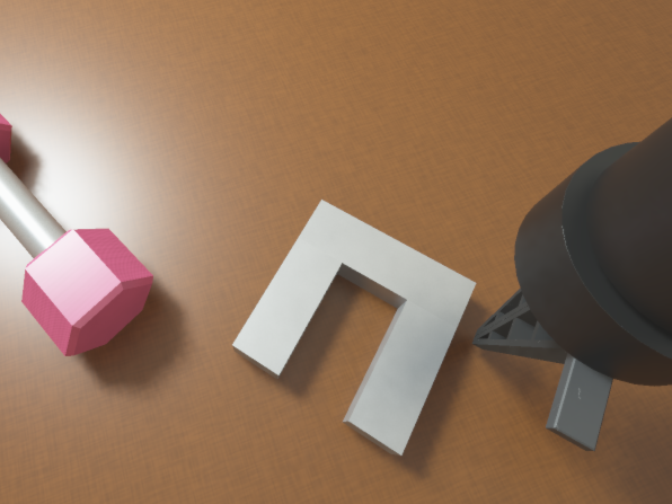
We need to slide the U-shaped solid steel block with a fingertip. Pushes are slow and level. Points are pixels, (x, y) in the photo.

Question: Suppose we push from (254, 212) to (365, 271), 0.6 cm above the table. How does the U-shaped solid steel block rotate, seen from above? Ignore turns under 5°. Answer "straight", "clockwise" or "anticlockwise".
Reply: clockwise
